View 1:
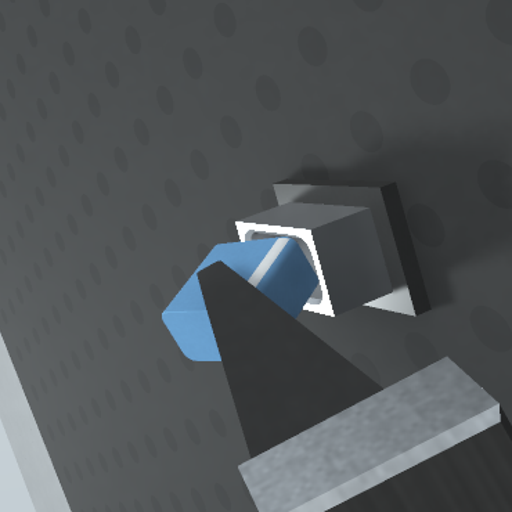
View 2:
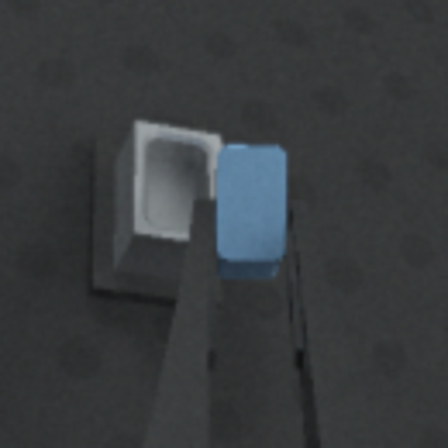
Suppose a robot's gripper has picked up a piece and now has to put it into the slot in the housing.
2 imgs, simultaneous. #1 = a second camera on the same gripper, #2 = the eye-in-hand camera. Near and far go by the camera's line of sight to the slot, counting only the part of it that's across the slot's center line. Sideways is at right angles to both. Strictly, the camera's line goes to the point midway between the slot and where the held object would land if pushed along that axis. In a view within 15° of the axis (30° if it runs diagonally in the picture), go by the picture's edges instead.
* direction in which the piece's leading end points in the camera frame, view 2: [-0.07, 0.26, 0.96]
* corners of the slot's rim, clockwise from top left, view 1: (244, 232), (305, 240), (322, 302), (260, 288)
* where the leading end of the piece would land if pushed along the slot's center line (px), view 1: (327, 240)
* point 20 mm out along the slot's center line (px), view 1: (201, 296)
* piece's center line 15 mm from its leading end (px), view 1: (228, 315)
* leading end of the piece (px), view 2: (245, 226)
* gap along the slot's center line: 14.7 mm
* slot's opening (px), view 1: (281, 265)
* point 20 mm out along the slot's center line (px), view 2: (213, 123)
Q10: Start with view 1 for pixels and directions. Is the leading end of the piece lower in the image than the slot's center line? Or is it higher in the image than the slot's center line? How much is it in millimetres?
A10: 1.5 mm higher
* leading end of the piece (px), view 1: (264, 264)
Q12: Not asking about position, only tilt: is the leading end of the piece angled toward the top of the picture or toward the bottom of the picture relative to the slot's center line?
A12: up
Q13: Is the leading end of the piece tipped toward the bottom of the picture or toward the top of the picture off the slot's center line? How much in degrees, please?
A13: 23.4 degrees up
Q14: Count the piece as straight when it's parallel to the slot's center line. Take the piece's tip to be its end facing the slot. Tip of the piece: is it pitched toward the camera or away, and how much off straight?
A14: Away, 14.9°
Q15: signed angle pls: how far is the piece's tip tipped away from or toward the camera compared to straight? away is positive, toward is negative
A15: +14.9°
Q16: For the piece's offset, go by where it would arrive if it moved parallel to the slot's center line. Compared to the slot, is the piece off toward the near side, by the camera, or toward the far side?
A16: Toward the near side, 18.5 mm.
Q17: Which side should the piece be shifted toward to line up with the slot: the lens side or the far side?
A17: the far side
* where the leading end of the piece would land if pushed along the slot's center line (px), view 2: (218, 265)
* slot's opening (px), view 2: (179, 182)
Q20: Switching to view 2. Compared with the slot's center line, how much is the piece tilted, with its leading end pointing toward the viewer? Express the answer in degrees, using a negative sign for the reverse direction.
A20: -27.0
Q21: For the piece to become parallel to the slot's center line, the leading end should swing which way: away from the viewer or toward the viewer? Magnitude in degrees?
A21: 27.0 degrees toward
